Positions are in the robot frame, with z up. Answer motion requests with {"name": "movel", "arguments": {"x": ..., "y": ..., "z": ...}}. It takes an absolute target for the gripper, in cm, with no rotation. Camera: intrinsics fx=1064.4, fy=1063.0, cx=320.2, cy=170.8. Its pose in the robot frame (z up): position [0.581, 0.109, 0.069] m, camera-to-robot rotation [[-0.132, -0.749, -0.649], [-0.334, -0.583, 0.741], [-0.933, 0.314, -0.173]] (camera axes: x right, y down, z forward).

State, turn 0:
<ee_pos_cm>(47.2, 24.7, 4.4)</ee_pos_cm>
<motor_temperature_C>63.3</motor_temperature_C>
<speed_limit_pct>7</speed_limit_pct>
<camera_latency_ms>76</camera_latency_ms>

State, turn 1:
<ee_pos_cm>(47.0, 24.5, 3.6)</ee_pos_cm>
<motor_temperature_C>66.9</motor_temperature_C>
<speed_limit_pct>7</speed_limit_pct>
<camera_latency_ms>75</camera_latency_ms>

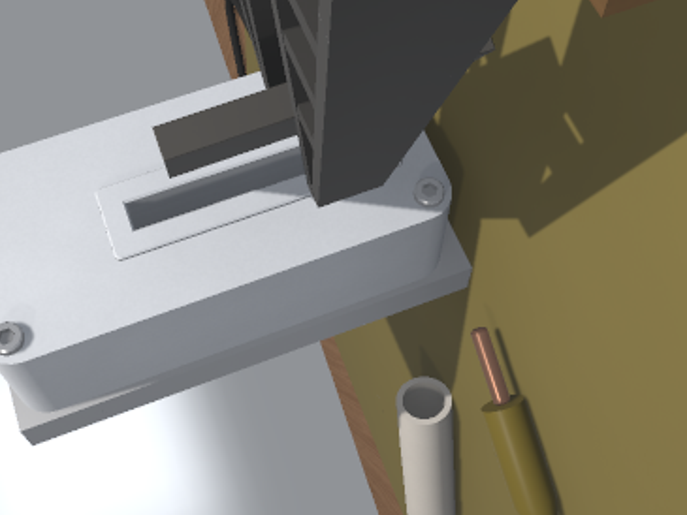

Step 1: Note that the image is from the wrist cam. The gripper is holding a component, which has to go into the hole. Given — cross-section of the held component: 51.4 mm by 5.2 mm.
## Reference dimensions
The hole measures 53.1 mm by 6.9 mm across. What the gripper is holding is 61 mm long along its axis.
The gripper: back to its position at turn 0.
{"name": "movel", "arguments": {"x": 47.2, "y": 24.7, "z": 4.4}}
